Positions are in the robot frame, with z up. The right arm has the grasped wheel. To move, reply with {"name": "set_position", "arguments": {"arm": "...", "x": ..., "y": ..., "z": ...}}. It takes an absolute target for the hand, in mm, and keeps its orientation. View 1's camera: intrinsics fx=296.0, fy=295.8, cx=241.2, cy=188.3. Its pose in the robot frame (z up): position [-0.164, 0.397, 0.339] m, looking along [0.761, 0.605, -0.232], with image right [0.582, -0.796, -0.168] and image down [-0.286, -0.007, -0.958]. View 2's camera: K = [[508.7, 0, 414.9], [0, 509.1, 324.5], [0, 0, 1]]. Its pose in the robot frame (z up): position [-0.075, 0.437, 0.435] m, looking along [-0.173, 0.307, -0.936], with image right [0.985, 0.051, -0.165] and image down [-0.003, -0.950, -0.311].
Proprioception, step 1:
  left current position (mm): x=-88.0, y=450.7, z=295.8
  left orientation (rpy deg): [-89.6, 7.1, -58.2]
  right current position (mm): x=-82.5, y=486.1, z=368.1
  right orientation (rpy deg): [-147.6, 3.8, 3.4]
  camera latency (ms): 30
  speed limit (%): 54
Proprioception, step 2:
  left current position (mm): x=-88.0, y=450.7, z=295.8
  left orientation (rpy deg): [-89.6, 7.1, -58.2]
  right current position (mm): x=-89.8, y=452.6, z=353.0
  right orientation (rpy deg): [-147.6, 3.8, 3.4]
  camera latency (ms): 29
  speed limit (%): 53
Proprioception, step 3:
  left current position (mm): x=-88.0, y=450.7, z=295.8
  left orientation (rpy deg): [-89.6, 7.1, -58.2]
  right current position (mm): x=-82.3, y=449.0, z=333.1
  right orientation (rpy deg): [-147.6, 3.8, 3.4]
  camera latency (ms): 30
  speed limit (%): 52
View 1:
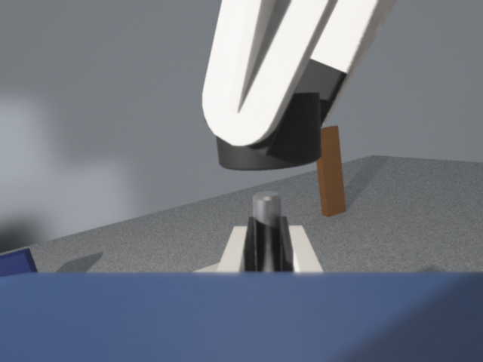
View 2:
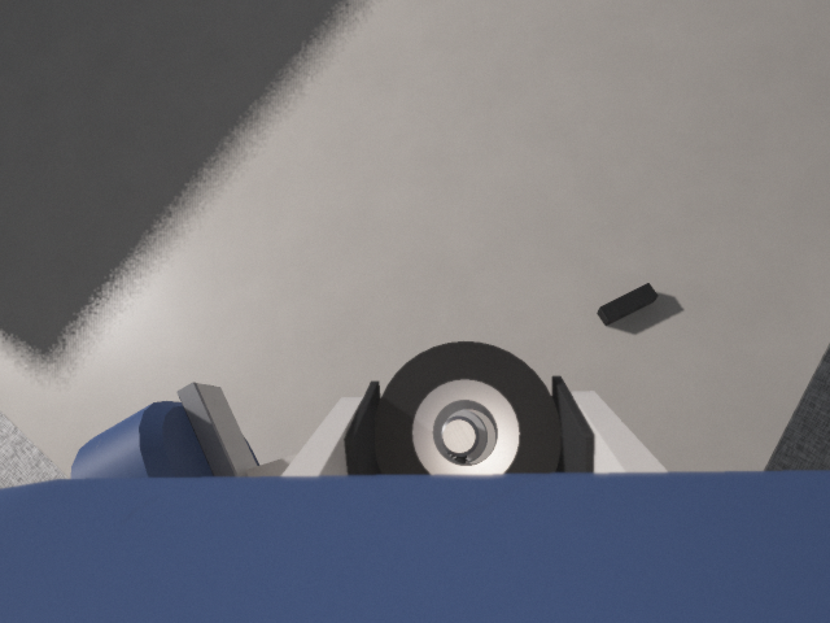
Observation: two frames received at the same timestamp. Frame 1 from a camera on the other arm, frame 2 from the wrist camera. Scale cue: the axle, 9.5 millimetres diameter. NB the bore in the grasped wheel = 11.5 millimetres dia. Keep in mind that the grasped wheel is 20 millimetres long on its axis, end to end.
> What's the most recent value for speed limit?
52%
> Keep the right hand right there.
{"name": "set_position", "arguments": {"arm": "right", "x": -82.3, "y": 449.0, "z": 333.1}}
